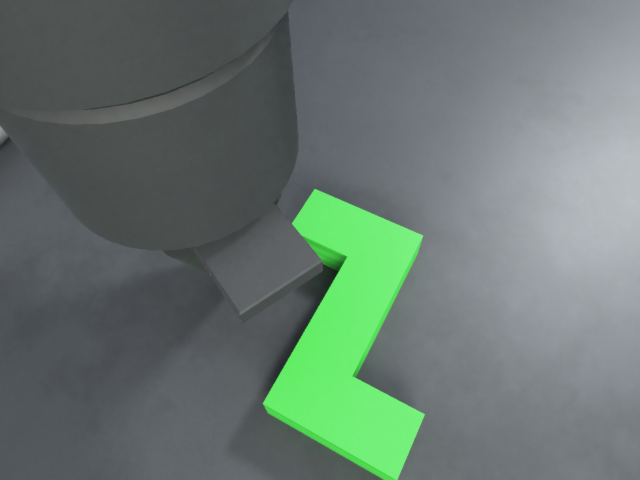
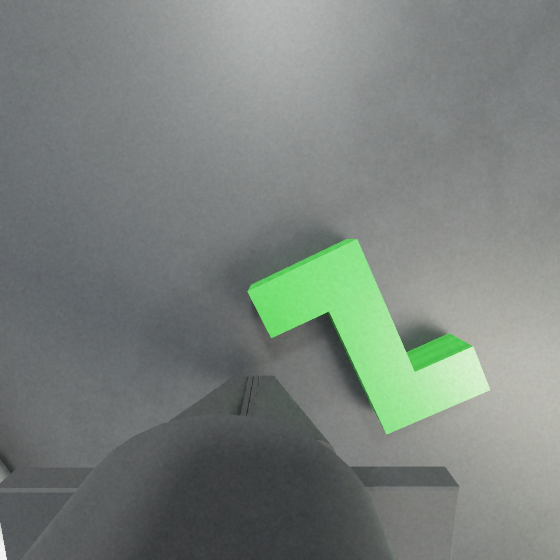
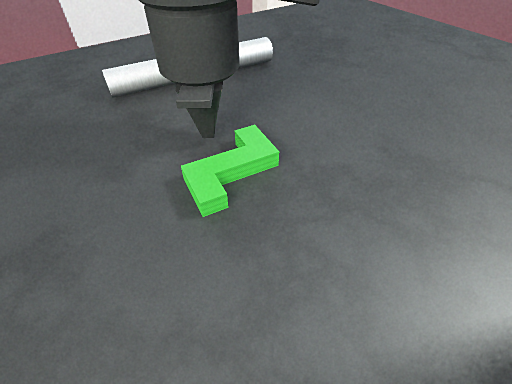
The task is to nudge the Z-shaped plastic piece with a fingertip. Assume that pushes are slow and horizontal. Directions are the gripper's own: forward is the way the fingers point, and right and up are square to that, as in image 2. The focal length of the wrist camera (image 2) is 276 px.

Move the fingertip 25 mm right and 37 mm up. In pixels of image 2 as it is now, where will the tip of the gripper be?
[315, 300]

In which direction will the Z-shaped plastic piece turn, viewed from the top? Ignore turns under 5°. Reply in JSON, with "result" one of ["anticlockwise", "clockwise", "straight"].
{"result": "clockwise"}
